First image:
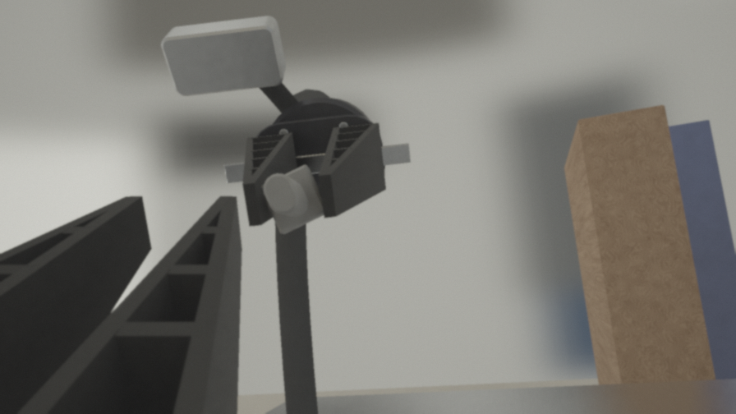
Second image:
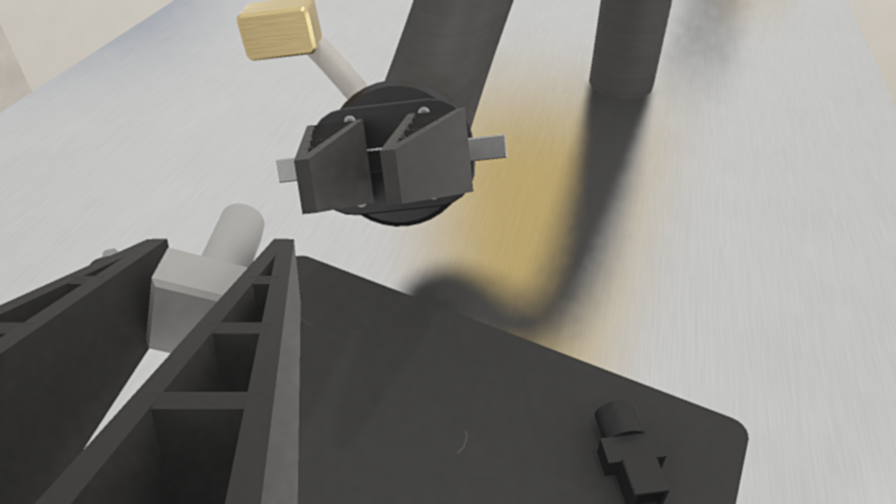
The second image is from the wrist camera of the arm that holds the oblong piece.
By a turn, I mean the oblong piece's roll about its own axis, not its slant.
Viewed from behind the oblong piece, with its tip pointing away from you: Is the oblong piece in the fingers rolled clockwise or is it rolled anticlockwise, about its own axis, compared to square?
Clockwise
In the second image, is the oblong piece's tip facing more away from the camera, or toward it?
Away
